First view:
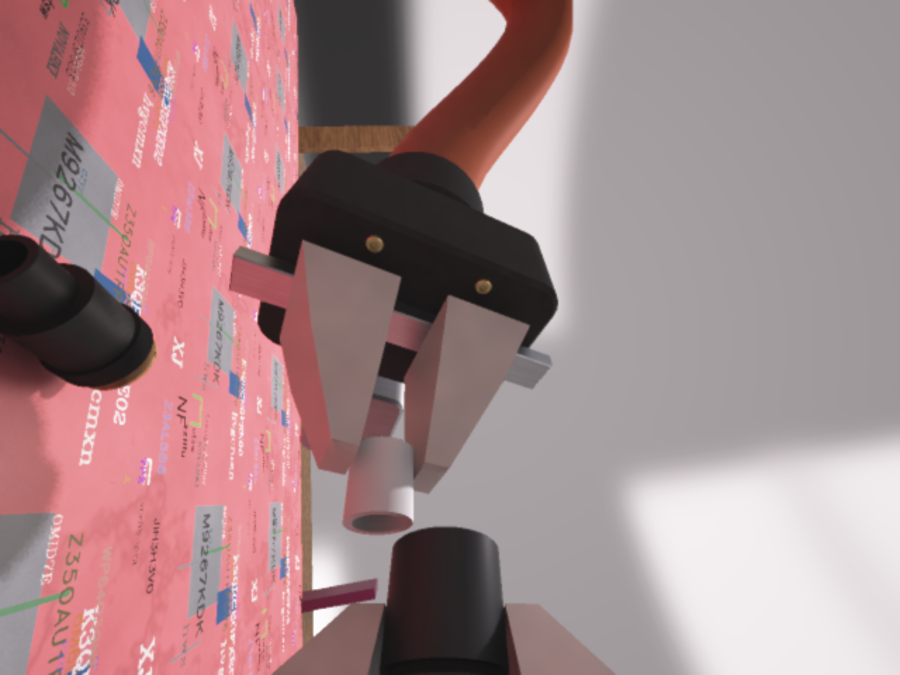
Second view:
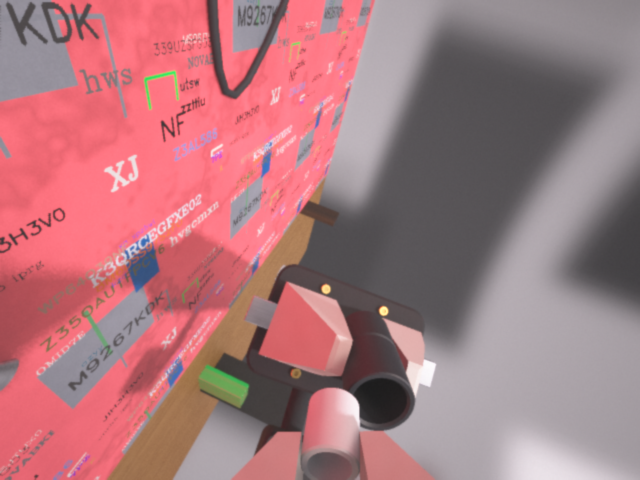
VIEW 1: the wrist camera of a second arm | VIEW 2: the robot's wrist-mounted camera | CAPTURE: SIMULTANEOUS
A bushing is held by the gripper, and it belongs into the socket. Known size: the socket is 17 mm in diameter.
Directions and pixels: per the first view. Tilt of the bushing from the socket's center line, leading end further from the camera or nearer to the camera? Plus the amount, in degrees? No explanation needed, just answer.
7° further

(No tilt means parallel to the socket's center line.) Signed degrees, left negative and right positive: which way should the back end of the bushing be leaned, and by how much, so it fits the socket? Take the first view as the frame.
+4°

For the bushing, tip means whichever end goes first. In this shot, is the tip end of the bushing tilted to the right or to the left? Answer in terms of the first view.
It's tilted to the right.

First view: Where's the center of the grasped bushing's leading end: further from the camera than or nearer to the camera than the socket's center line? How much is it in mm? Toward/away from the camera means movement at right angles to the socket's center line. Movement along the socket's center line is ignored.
2 mm nearer

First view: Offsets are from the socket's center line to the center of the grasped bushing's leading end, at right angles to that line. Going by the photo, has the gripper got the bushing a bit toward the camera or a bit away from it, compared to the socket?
A bit toward the camera, 2 mm.
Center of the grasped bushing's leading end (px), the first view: [378, 523]
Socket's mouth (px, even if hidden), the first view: [445, 549]
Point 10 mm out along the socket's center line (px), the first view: [445, 503]
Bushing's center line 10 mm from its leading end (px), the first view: [381, 476]
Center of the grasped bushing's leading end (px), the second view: [333, 407]
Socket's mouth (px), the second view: [379, 403]
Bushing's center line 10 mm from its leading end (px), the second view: [331, 441]
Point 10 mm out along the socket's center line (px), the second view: [386, 433]
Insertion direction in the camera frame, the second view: [0.01, -0.25, 0.97]
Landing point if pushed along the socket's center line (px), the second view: [333, 396]
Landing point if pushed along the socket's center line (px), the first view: [375, 542]

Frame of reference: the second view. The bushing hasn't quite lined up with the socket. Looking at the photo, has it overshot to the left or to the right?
It has overshot to the left.

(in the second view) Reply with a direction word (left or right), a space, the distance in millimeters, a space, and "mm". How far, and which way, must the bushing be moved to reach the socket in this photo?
right 14 mm
